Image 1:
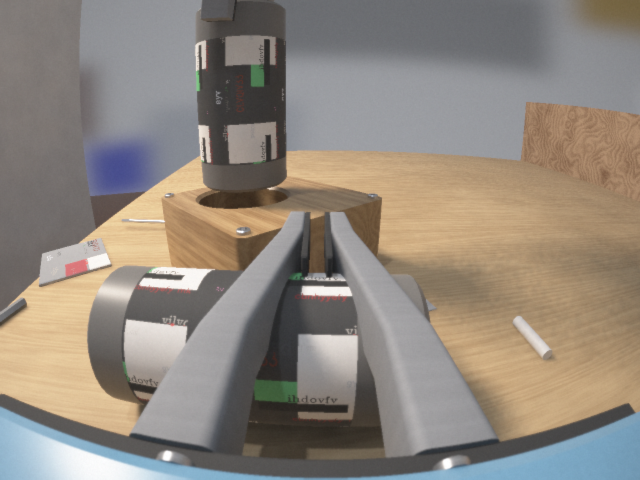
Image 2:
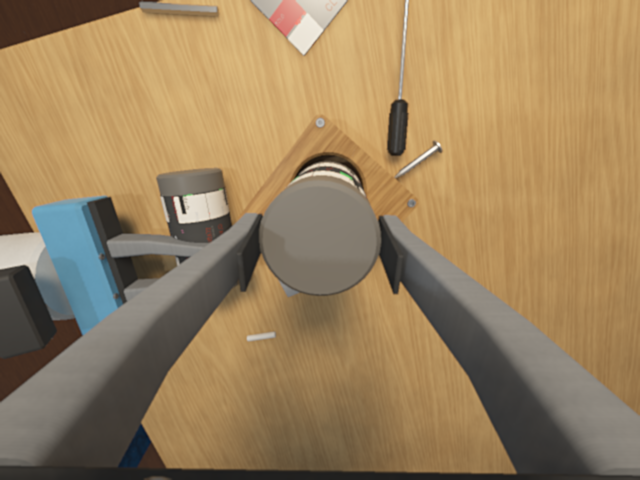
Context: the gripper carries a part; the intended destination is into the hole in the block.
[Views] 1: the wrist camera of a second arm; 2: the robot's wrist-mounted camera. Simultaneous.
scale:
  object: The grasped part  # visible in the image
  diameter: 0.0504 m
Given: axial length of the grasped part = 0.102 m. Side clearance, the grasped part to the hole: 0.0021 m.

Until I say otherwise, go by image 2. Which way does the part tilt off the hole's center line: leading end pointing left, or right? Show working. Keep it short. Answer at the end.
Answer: Leading end at [327, 197]
50 mm back along its center line: [324, 213]
If it were straight, that would be at [329, 212]
The difference has a component of 4.8 px left
At about 1.75 px/mm, that's 4.8 / 1.75 = 2.7 mm
Its back end leans asin(2.7 / 50) = 3° that way, so its leading end points right
So: right
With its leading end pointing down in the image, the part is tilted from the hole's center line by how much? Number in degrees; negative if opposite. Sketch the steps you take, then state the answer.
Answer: Leading end at [327, 197]
50 mm back along its center line: [324, 213]
If it were straight, that would be at [329, 212]
The difference has a component of 0.3 px down in the image
At about 1.71 px/mm, that's 0.3 / 1.71 = 0.2 mm
Its back end leans asin(0.2 / 50) = 0° that way
So: 0
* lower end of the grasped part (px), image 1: [245, 181]
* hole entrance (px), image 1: [243, 195]
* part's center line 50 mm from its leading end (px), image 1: [241, 97]
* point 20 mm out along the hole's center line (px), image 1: [241, 162]
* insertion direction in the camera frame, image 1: [-0.01, 0.93, 0.37]
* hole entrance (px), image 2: [327, 192]
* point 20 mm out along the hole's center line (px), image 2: [328, 197]
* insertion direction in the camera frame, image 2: [0.00, -0.32, 0.95]
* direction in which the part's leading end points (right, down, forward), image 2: [0.06, -0.32, 0.95]
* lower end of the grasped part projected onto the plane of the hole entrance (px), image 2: [327, 194]
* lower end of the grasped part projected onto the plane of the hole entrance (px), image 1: [245, 195]
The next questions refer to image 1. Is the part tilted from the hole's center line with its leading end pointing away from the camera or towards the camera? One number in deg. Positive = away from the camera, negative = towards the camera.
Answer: 3
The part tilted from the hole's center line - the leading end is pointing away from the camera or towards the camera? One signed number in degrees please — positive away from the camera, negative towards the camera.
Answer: 3
